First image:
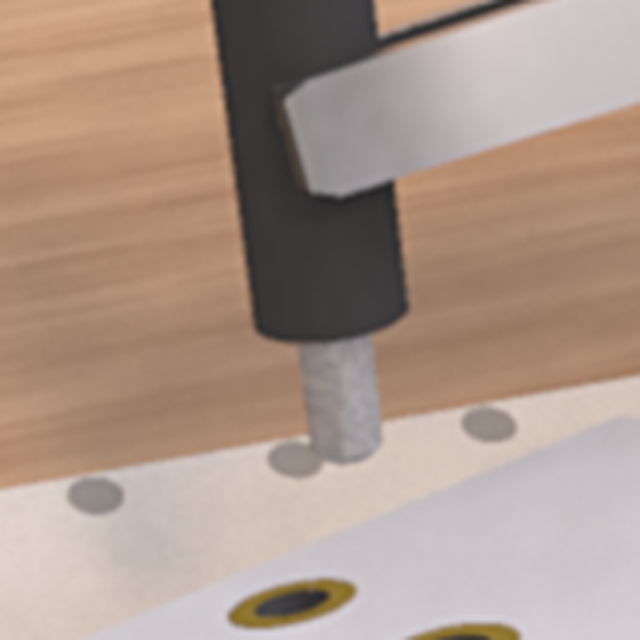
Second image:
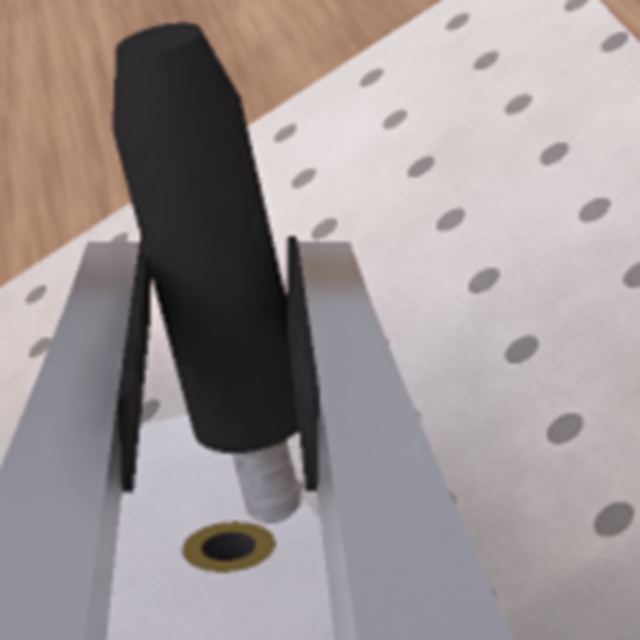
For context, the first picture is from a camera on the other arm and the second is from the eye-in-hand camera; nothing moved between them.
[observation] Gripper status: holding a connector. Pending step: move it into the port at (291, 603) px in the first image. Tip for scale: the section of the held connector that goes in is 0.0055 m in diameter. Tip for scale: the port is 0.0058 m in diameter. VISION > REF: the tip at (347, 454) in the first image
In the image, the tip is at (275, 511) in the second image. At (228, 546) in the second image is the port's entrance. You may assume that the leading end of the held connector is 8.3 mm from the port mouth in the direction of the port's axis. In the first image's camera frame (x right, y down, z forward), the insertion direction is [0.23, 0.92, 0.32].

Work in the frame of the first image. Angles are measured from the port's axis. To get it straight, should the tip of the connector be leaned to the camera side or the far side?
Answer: Lean it 6° to the camera side.
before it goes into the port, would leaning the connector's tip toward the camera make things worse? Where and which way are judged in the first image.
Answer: no
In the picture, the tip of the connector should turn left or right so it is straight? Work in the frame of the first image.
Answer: right
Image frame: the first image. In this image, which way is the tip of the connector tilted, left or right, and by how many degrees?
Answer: Left, 5 degrees
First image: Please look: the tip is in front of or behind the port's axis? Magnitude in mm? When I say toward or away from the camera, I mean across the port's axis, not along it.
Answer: Behind, 6.5 mm
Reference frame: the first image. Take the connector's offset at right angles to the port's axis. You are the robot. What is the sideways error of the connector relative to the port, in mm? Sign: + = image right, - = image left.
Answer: +6.5 mm
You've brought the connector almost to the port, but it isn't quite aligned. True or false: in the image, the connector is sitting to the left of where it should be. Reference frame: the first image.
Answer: False
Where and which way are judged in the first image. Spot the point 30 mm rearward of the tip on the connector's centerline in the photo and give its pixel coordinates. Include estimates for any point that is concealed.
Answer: (300, 62)
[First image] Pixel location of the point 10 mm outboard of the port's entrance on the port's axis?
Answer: (262, 476)
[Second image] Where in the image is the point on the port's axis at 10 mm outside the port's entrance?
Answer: (219, 464)
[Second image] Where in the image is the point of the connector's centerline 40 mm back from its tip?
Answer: (183, 141)
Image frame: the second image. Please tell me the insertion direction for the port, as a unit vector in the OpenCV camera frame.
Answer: [0.09, 0.94, 0.33]
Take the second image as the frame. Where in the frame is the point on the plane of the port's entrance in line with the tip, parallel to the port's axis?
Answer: (282, 581)
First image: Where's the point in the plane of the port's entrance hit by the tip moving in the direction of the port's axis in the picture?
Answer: (370, 558)
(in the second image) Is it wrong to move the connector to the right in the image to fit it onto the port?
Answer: Yes
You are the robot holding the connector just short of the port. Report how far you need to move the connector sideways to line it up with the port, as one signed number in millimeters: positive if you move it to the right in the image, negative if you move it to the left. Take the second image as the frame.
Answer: -5.1 mm
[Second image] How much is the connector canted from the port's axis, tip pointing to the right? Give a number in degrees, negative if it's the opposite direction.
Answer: +7
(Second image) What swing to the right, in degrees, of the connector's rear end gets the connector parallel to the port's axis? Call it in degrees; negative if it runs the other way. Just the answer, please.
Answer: +7
